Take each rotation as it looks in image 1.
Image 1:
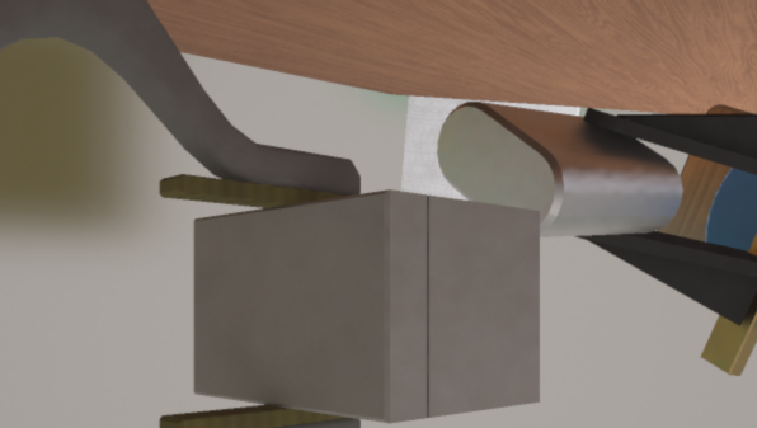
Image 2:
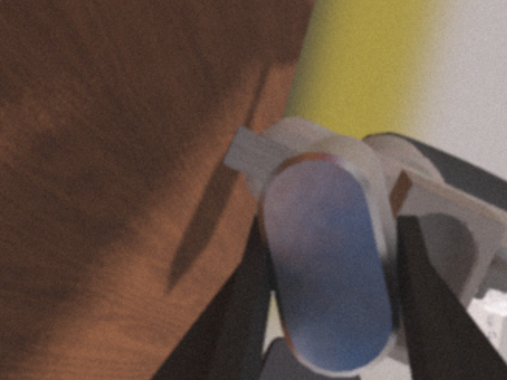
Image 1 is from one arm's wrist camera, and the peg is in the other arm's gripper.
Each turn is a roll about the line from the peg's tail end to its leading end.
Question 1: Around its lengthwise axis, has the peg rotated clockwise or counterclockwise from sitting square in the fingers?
clockwise
